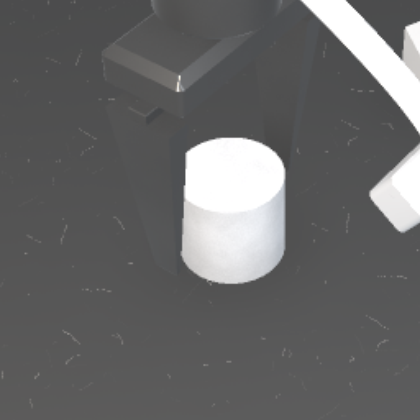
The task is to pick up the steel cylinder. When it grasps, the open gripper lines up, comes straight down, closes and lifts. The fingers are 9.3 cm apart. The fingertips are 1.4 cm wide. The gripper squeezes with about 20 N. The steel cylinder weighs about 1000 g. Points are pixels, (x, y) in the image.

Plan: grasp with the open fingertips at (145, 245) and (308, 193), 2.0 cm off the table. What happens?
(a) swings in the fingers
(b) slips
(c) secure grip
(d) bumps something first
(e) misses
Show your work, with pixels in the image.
Way in: clear.
The fingers overlap it by 3.2 cm from their tips.
Width at the pads: 5.6 cm
Once gripped, the pads press on it head-on.
Weight: about 1000 g
Center of mass: (231, 210), 0.0 cm horizontally from the middle of where it's gripped
The pads can hold that.
Answer: c
